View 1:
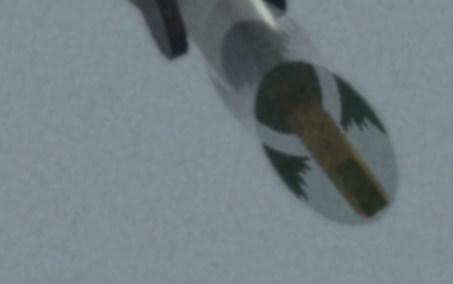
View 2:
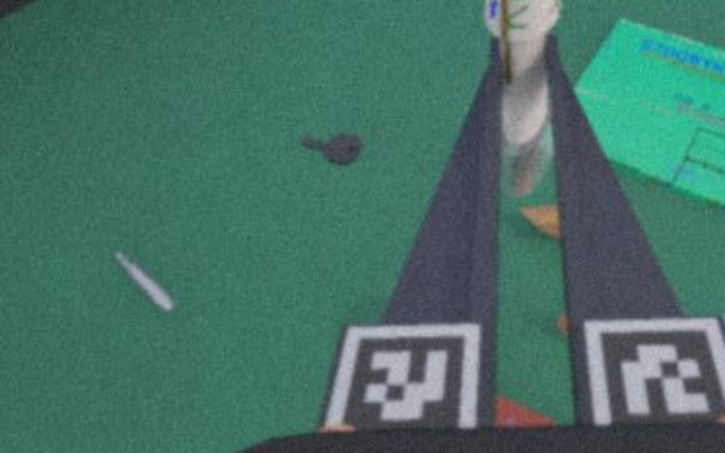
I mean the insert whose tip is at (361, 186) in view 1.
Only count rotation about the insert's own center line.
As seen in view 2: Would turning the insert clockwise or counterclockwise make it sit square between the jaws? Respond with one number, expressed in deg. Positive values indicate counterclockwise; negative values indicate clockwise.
19
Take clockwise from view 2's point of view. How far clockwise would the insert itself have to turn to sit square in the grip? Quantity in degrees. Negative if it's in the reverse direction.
-19
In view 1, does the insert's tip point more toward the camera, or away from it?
toward
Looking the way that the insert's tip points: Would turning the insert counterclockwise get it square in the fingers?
yes
